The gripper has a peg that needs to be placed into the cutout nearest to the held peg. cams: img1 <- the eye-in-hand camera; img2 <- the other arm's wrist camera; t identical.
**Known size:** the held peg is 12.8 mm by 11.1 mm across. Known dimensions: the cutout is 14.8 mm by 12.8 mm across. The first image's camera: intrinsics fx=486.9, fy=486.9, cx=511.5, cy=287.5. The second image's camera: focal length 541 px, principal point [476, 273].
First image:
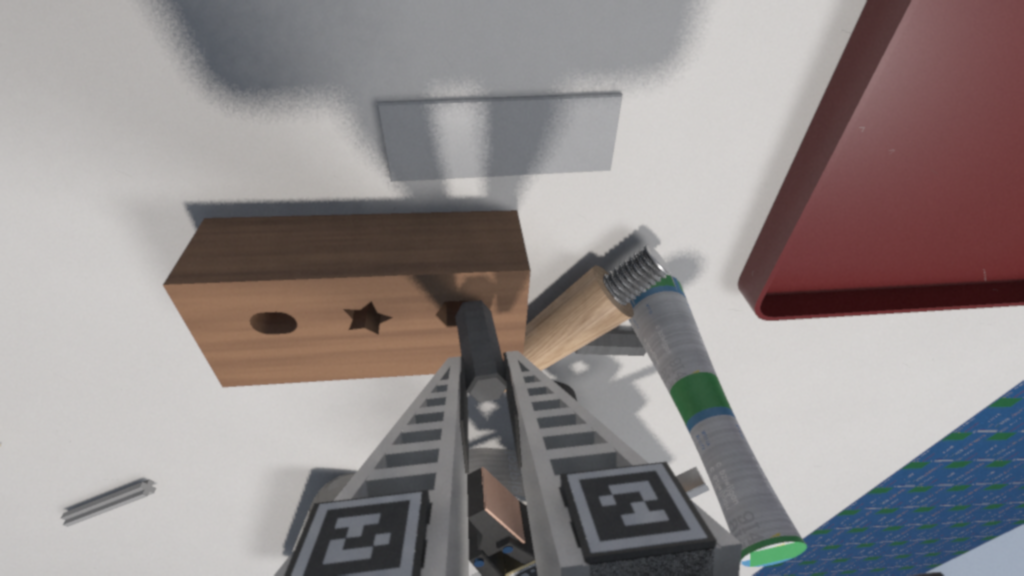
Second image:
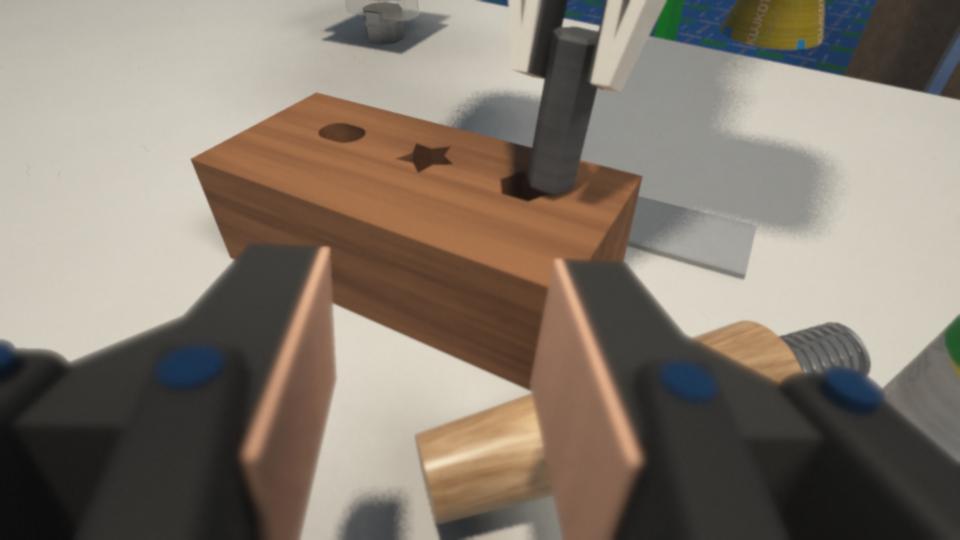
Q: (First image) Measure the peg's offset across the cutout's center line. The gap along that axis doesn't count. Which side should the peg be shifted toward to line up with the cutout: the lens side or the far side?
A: the far side
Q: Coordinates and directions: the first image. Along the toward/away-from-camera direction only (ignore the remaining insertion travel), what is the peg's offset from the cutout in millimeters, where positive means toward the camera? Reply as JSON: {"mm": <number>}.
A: {"mm": 1.5}
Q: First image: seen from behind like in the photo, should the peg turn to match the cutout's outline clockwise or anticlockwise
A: clockwise
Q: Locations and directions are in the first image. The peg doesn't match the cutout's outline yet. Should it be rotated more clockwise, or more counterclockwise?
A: It should be rotated more clockwise.
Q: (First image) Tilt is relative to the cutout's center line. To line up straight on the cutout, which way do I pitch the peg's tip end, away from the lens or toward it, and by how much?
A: Toward the lens, 6.7°
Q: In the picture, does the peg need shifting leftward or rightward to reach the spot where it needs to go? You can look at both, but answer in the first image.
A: It needs shifting leftward.
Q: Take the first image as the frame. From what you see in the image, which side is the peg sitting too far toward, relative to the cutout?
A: The right
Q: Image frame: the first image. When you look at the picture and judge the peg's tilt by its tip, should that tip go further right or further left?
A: The tip should go further right.
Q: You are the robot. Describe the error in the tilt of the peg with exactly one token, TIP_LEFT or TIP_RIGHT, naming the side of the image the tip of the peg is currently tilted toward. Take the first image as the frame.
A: TIP_LEFT
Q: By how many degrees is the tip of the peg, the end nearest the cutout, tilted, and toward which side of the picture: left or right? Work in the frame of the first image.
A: 3.9° to the left
